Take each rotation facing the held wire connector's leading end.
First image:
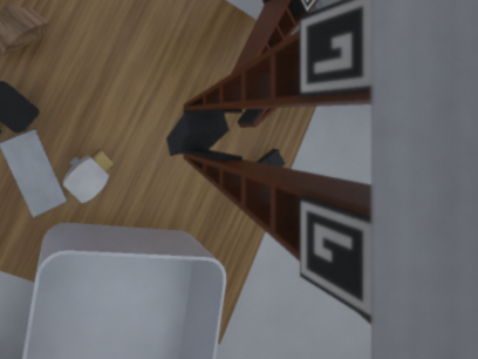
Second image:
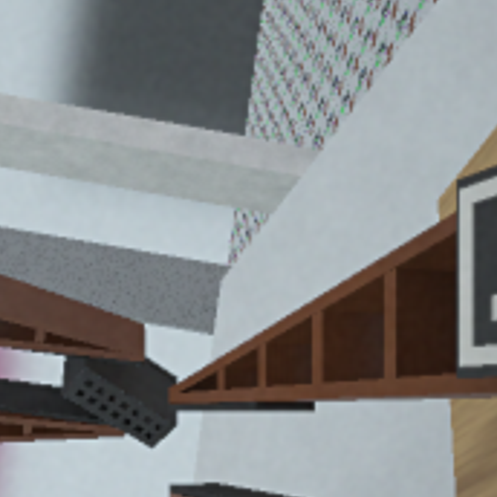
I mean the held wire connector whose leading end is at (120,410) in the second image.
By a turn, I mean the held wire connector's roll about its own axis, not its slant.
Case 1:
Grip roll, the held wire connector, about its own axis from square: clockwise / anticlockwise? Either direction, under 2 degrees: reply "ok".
clockwise
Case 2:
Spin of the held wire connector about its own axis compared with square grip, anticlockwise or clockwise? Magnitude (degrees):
clockwise, 28 degrees
